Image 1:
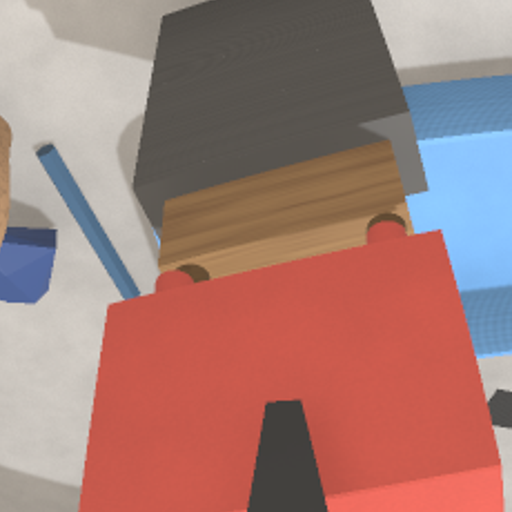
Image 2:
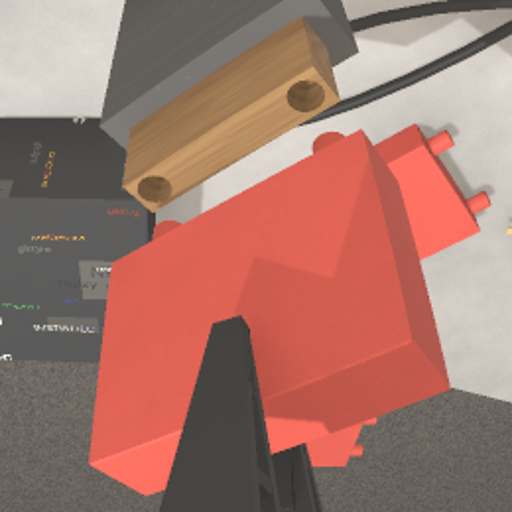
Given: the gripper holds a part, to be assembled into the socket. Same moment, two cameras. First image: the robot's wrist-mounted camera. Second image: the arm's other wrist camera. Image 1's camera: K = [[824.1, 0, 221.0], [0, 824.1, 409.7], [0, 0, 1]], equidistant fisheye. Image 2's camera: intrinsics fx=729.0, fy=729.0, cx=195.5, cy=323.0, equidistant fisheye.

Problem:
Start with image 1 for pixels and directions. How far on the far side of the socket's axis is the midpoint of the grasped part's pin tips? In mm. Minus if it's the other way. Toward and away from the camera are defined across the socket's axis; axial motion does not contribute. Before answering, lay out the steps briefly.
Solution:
Image 1: leading end at (278, 259), socket at (286, 253)
Image 2: leading end at (246, 189), socket at (226, 144)
Let g be the gap along the axis, d the offset away from image 1's camera, and s the offset to the right in image 1
s ≈ -1.9 mm
In image 1 it looks 1.1 mm out along the axis: 0.64 g + 0.76 d + 0.01 s = 1.1
In image 2 it looks 11.2 mm out along the axis: 0.6 g - 0.74 d + 0.3 s = 11.2
Solving: g = 10.5 mm, d = -7.4 mm
Answer: -7.4

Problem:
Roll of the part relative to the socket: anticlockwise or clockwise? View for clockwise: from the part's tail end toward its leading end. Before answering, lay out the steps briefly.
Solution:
Across its leading end, its midline runs from (157, 287) to (405, 231)
Matched to the socket, that would run from (158, 290) to (404, 228)
So it's rolled about 2° clockwise
Answer: clockwise

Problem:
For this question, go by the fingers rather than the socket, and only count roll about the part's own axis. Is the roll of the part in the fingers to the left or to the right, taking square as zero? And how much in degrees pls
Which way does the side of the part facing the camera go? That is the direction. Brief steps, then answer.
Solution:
Across its leading end, its midline runs from (157, 287) to (405, 231)
Square in the fingers, that would run from (150, 269) to (406, 250)
So it's rolled about 11° to the left
Answer: left, 11°
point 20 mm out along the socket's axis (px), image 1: (290, 313)
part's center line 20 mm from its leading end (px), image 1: (281, 324)
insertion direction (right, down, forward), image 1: [0.01, -0.78, 0.63]
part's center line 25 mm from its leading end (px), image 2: (250, 263)
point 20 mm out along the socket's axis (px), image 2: (228, 196)
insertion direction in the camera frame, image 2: [0.01, -0.78, 0.63]
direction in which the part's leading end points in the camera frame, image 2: [0.01, -0.78, 0.63]
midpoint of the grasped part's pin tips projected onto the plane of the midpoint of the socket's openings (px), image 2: (245, 163)
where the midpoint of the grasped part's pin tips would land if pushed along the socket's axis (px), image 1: (276, 229)

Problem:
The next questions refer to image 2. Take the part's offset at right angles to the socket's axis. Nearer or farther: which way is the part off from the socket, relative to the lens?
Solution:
Farther
